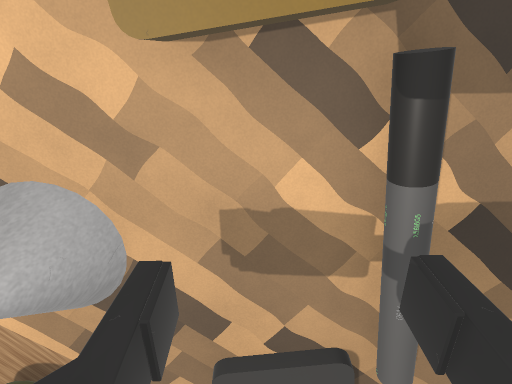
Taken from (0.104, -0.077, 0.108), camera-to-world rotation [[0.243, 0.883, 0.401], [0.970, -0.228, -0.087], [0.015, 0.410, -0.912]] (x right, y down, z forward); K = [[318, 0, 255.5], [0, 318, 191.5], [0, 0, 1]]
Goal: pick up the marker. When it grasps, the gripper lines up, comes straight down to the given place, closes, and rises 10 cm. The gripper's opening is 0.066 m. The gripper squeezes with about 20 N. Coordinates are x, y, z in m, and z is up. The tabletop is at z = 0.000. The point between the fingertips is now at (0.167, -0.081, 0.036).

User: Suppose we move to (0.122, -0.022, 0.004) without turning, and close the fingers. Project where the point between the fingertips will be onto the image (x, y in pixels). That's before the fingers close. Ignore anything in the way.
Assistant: (437, 64)

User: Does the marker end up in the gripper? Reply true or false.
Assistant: true

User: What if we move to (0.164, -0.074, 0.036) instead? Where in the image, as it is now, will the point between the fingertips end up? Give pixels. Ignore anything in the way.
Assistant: (314, 273)

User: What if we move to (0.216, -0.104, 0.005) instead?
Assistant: (254, 334)

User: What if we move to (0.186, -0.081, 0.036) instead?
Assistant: (302, 332)

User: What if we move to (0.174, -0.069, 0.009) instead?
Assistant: (318, 244)

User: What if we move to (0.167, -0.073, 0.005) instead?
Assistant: (302, 225)

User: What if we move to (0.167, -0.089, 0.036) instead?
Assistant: (264, 292)
